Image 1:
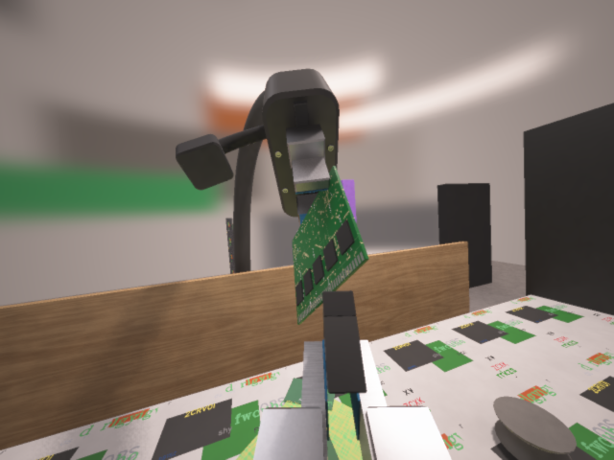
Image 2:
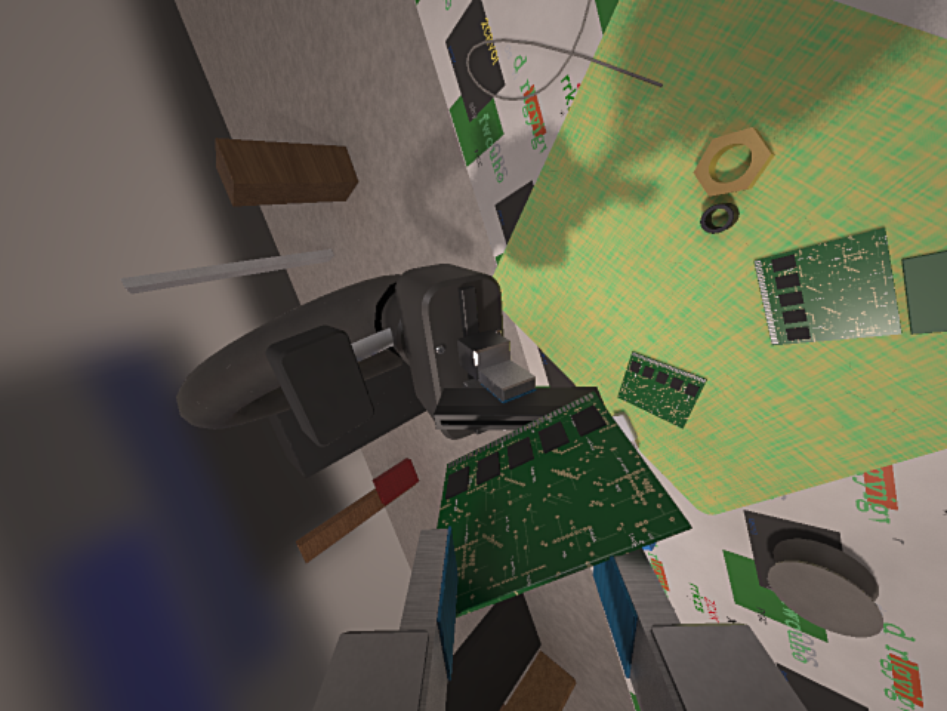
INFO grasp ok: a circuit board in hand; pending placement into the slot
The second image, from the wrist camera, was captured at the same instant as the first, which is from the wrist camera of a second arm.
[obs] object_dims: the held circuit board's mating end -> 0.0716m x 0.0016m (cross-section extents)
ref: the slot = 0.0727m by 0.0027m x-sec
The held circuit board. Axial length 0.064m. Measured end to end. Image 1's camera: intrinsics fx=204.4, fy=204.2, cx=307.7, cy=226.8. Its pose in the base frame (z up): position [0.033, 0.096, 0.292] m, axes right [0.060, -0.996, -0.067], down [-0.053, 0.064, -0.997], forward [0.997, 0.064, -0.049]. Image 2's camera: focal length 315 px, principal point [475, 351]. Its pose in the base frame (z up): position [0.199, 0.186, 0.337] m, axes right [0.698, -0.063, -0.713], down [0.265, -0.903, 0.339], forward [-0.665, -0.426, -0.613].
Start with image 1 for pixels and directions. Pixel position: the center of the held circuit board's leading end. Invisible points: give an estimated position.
[325, 299]
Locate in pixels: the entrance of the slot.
[332, 319]
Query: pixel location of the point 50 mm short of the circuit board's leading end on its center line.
[312, 224]
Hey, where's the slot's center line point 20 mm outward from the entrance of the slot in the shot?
[329, 277]
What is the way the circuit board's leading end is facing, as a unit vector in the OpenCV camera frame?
[0.11, 0.74, -0.67]
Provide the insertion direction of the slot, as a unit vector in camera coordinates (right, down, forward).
[0.01, 0.81, -0.58]
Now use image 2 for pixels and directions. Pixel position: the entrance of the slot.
[517, 423]
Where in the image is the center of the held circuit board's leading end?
[517, 430]
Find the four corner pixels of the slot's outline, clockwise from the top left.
[441, 420], [600, 421], [599, 426], [442, 425]
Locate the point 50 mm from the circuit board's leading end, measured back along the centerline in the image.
[535, 531]
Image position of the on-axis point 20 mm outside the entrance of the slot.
[517, 454]
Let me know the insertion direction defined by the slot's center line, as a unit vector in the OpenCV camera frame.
[0.12, -0.43, 0.89]
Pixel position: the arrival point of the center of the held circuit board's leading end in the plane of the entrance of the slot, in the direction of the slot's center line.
[517, 417]
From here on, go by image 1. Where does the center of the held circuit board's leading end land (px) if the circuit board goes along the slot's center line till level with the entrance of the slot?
[326, 319]
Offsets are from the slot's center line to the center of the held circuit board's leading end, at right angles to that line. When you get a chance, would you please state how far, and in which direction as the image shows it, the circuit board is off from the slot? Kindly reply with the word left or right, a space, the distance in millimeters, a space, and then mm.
left 3 mm
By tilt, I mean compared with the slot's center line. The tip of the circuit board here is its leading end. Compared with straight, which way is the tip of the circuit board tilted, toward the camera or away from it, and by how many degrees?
Toward the camera, 6°
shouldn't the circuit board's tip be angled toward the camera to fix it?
no
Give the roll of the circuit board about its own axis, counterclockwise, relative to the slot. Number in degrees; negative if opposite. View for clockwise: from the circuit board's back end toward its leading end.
+27
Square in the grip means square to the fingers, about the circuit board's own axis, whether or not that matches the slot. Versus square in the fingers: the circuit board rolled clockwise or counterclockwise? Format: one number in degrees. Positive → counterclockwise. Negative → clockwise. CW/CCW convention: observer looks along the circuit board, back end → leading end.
+27
